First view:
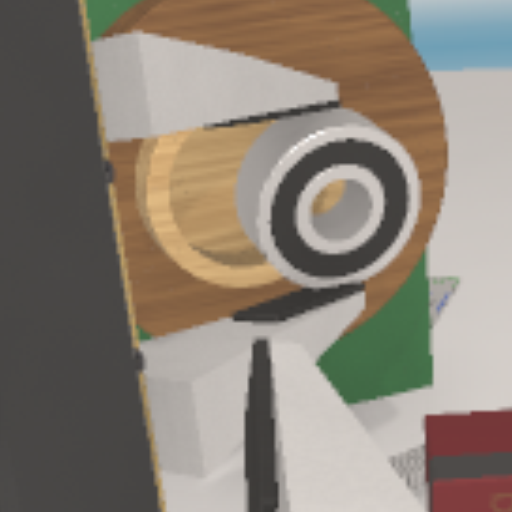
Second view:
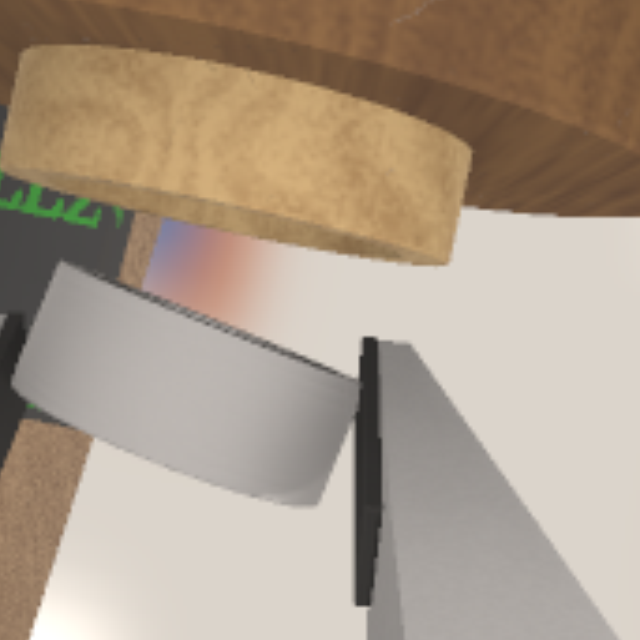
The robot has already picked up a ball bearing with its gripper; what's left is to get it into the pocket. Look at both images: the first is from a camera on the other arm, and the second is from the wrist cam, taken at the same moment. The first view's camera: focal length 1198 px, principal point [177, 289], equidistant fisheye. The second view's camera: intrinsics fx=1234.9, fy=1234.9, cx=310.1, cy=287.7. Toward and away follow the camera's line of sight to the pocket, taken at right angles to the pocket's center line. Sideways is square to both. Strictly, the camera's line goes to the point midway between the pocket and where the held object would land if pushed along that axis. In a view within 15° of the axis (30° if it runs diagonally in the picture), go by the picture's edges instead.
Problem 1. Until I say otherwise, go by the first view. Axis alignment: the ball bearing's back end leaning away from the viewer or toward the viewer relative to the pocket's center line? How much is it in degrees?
6 degrees away
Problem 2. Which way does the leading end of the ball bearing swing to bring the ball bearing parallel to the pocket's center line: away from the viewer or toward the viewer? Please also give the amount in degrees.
6 degrees away
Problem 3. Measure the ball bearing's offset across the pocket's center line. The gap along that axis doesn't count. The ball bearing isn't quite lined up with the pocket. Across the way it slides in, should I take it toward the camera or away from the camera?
toward
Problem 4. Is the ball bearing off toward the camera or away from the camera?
away from the camera
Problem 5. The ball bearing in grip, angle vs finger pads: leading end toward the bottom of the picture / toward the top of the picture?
up
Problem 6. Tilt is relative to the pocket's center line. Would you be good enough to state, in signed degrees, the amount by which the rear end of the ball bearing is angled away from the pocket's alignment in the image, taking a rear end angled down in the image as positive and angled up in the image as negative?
+9°
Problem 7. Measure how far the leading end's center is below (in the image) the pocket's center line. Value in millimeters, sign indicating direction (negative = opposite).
-7.5
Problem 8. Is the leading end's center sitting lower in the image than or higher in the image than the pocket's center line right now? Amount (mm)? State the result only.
7.5 mm higher
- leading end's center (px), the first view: [315, 185]
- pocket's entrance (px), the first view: [249, 186]
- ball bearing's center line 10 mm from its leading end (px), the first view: [332, 201]
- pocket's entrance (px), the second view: [225, 219]
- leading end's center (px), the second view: [215, 323]
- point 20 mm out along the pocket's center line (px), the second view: [187, 398]
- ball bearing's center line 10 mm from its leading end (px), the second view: [183, 400]
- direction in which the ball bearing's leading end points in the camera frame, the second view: [0.38, -0.93, 0.03]
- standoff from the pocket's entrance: 11.6 mm
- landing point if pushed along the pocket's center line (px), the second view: [235, 228]
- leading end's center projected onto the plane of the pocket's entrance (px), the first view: [297, 177]
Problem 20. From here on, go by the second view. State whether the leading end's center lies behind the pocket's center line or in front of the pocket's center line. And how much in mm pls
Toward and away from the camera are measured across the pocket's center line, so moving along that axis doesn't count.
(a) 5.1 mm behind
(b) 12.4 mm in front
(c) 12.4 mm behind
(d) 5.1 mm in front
c
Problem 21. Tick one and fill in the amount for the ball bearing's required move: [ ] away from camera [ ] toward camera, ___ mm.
Toward camera, 12.4 mm
